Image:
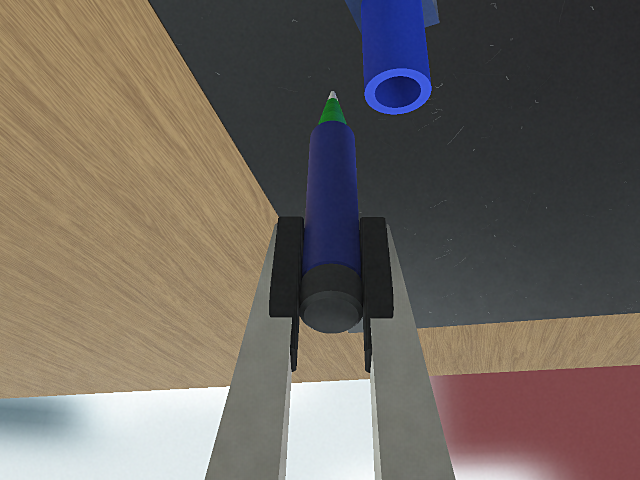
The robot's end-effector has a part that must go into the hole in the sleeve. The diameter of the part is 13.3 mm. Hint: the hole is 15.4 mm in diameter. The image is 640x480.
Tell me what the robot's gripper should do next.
Swing the part's back end 21° to the far side, pivoting on its leading end. Move the part 21.7 mm right and 2.5 mm to the far side. Then slide it straight in.
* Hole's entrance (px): [397, 92]
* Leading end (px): [332, 92]
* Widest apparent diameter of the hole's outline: 46 px
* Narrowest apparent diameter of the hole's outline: 31 px
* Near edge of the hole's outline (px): [398, 76]
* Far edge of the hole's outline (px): [397, 107]
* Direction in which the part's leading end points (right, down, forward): [0.02, -0.67, 0.75]
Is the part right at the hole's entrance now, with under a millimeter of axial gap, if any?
Yes
